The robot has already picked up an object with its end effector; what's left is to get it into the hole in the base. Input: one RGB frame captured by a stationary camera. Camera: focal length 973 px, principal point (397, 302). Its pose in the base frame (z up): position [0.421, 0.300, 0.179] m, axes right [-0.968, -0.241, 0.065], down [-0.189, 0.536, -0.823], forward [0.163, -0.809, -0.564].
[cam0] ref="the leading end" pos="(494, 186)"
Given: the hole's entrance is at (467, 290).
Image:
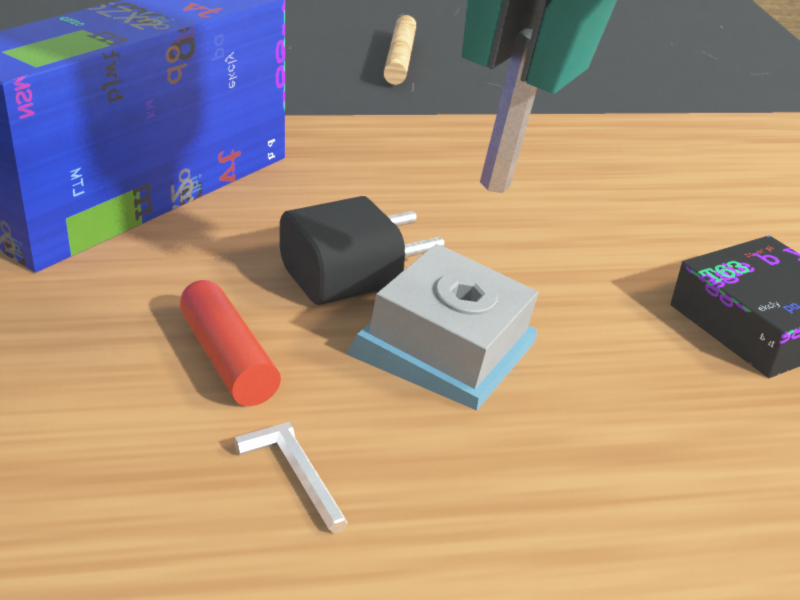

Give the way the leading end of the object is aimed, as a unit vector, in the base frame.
[0.11, -0.04, -0.99]
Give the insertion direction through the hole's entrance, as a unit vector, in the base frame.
[0.11, -0.03, -0.99]
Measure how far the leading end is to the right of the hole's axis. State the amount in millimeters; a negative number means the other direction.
0.0
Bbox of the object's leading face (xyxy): [482, 179, 506, 192]
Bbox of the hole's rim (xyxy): [452, 282, 481, 299]
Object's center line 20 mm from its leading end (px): (511, 119)
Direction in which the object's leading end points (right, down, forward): [-0.16, 0.78, 0.61]
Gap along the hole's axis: 35.8 mm
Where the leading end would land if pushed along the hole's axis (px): (467, 290)
